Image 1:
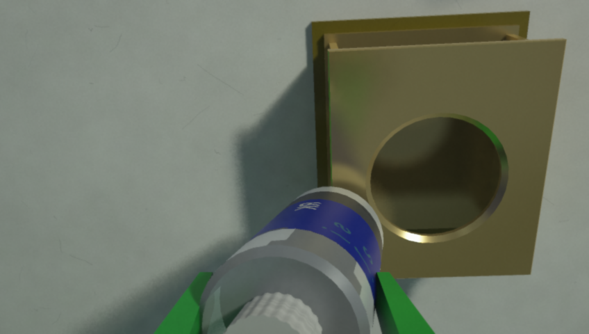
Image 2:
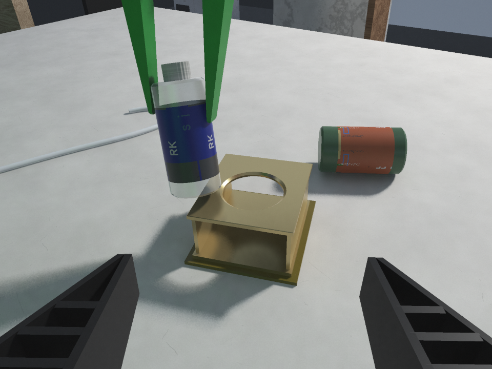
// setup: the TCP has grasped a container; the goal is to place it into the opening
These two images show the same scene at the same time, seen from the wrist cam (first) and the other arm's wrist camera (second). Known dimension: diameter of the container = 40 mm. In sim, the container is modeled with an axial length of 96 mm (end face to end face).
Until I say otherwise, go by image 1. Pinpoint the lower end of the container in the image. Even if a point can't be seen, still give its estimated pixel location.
(330, 237)
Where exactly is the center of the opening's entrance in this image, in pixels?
(436, 181)
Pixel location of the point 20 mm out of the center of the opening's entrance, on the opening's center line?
(450, 205)
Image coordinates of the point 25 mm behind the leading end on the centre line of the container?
(320, 256)
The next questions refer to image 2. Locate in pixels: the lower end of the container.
(196, 190)
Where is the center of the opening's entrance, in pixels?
(253, 189)
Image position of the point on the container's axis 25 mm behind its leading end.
(191, 159)
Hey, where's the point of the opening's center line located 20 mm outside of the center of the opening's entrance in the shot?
(252, 168)
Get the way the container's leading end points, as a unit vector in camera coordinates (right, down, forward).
[0.12, 0.95, 0.29]
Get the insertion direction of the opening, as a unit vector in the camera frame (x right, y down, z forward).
[0.03, 0.82, 0.57]
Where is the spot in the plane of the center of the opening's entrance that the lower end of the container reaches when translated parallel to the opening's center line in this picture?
(197, 196)
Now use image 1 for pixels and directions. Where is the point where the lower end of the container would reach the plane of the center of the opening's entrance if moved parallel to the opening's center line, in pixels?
(330, 229)
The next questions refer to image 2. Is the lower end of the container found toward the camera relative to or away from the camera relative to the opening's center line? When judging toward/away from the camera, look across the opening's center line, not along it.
Toward
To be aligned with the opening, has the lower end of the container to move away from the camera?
Yes
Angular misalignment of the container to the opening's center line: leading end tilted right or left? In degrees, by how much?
Right, 4°
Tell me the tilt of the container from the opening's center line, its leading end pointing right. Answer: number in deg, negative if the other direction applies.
4
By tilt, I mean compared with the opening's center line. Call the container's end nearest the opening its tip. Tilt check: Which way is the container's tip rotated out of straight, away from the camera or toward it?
The tip is rotated 18° toward the camera.
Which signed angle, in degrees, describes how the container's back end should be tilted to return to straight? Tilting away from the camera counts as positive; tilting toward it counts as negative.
-18°
